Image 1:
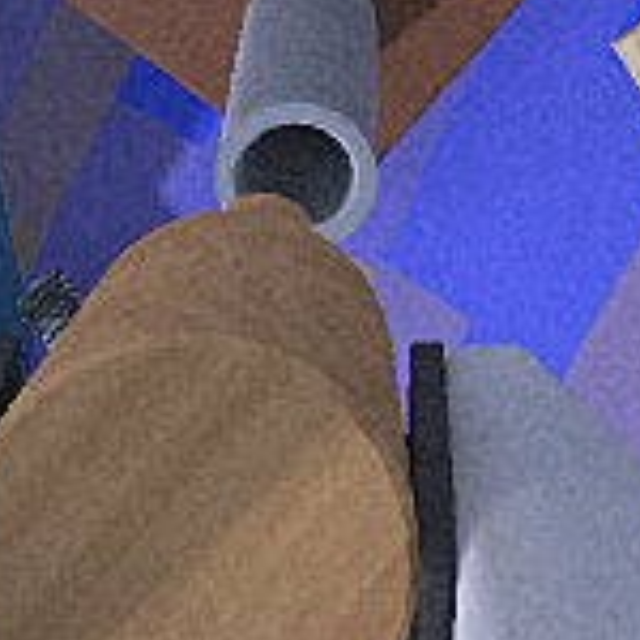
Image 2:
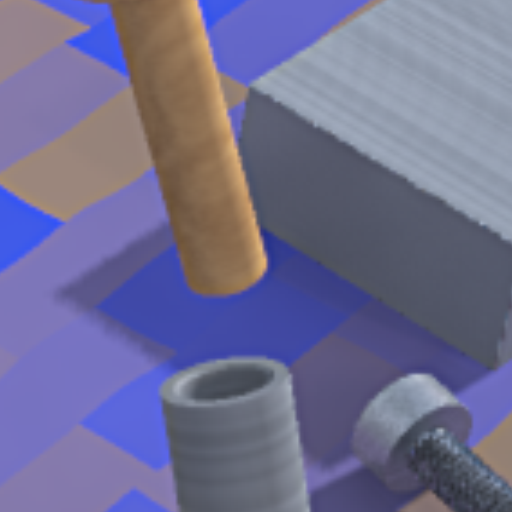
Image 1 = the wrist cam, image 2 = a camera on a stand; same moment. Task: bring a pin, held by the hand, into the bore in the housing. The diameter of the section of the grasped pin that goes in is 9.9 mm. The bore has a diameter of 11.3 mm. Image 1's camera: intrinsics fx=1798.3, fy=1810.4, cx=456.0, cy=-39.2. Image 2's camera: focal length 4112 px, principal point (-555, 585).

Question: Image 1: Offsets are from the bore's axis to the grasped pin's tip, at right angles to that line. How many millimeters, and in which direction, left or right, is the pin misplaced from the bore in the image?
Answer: 2.3 mm, left

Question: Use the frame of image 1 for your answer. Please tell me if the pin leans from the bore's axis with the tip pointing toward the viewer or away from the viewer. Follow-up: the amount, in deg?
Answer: Away, 18°

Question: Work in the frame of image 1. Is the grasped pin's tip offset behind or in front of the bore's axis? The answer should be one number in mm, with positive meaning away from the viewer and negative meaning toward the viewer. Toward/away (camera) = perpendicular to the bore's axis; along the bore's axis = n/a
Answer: 0.4
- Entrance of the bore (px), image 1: (296, 178)
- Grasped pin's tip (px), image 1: (263, 247)
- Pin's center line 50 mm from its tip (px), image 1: (230, 382)
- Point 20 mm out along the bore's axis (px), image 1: (286, 277)
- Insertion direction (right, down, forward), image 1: [-0.04, -0.31, 0.95]
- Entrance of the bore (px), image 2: (223, 381)
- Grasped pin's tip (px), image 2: (226, 271)
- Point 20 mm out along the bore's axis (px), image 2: (199, 227)
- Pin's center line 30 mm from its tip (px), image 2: (171, 69)
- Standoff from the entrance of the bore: 14.2 mm
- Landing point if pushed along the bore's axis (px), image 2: (243, 379)
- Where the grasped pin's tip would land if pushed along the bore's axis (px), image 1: (271, 179)

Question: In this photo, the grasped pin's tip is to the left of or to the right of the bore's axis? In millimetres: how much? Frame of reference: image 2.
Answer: Right, 2.3 mm

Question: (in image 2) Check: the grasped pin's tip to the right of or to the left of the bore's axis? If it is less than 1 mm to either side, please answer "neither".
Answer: Right
